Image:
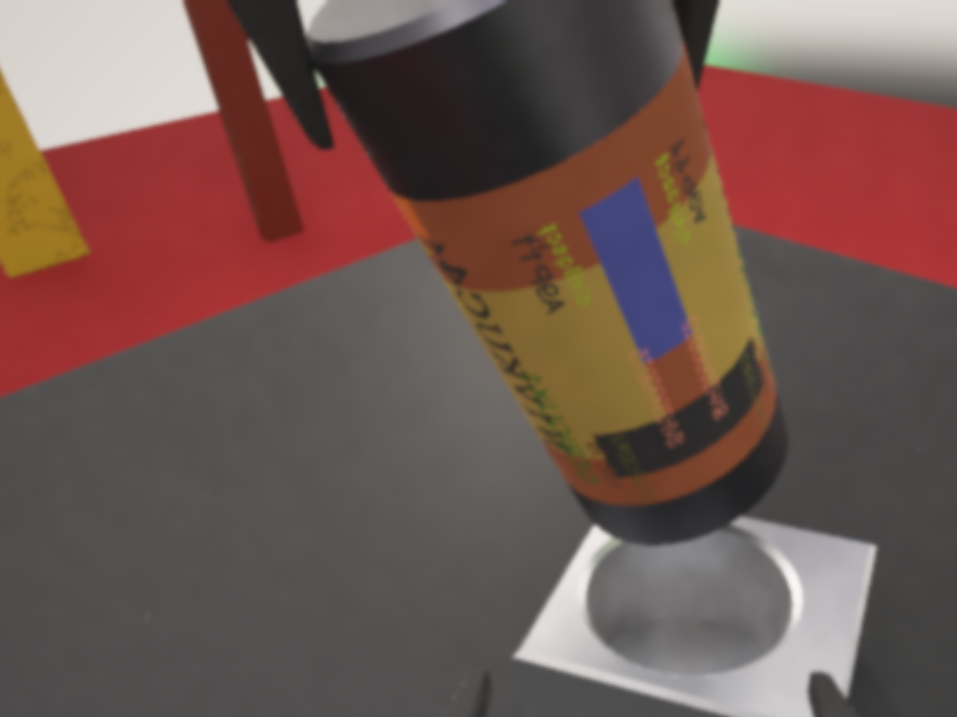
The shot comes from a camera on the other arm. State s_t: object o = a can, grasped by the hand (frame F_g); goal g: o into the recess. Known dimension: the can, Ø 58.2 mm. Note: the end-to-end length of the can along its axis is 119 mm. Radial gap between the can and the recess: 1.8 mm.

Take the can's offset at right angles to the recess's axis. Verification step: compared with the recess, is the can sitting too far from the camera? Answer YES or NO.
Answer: YES
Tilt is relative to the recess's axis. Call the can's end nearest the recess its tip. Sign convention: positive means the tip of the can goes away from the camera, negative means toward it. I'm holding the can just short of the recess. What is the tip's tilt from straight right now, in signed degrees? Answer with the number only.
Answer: 10
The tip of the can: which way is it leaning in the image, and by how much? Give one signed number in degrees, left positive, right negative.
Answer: -18°
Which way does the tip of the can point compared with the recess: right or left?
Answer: Right
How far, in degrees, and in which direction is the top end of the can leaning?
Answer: 18° to the left
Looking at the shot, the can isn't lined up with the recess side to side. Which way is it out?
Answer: Left
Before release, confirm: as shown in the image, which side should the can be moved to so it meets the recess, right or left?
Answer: Right
